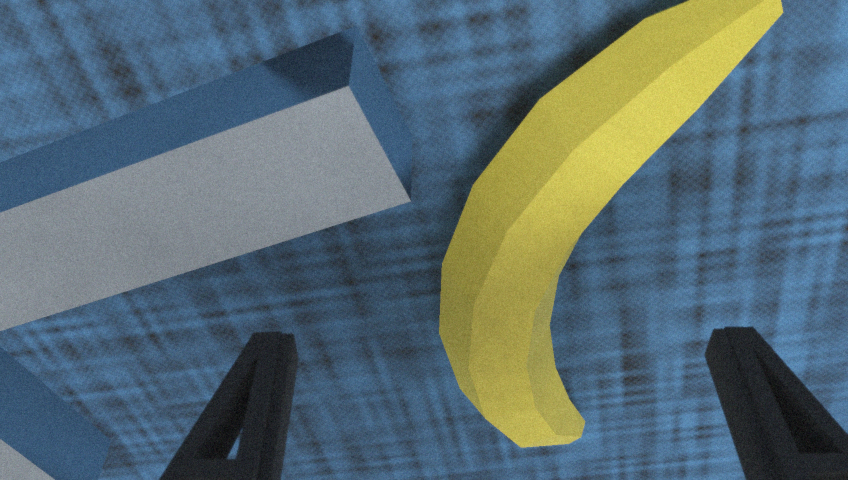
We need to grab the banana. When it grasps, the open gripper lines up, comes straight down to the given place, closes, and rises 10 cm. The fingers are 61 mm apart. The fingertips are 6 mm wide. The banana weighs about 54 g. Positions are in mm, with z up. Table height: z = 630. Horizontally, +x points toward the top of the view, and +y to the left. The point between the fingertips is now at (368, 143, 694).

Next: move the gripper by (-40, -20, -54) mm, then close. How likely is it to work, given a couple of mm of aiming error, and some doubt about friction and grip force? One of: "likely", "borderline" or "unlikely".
borderline
